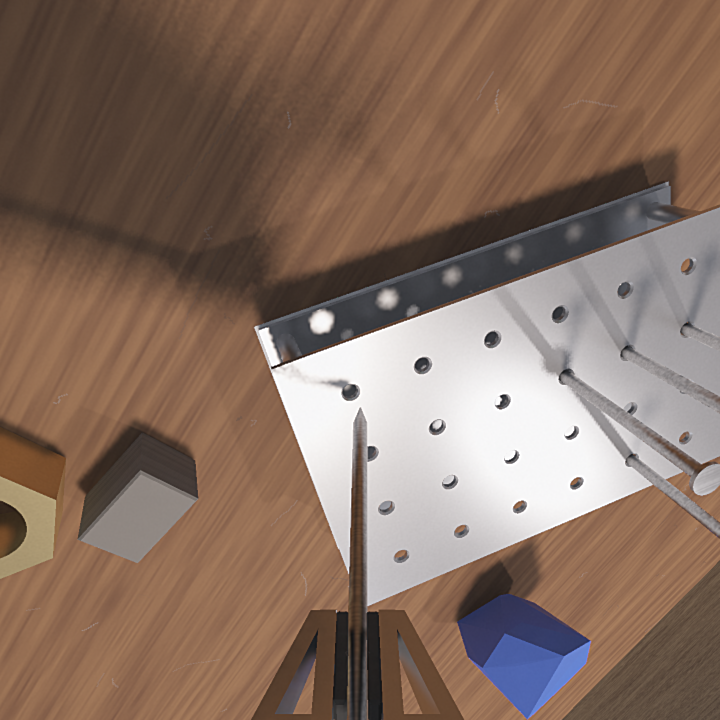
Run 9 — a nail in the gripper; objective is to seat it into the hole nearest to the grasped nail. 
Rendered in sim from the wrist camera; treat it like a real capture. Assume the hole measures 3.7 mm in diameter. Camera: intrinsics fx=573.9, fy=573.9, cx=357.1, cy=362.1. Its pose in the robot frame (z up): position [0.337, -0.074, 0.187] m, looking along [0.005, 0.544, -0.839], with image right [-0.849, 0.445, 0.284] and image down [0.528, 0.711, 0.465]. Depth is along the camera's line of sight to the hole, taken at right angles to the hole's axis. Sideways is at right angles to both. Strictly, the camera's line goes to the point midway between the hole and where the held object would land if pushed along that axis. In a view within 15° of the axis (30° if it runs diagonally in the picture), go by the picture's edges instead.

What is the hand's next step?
Swing the nail's tail end 21° right and 9° to the near side, pivoting on its tip. Move the nail 0.7 mm to the near side. Then push it straight in.
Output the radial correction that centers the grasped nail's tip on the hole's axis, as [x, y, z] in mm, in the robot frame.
[0.1, -0.7, -0.1]
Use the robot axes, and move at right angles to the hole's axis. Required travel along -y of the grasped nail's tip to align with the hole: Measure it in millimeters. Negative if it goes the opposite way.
+0.7
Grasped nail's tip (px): (360, 407)
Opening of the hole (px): (350, 392)
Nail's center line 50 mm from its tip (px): (357, 633)
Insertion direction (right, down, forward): [-0.26, -0.40, 0.88]
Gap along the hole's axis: 6.6 mm
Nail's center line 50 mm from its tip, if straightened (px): (451, 566)
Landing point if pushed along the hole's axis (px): (352, 394)
